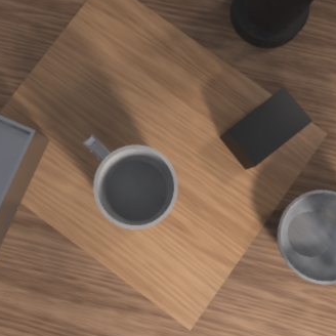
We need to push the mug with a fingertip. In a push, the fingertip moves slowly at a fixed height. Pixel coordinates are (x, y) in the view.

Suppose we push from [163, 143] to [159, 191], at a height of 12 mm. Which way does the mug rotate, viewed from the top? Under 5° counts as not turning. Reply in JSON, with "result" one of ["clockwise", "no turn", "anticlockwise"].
{"result": "clockwise"}
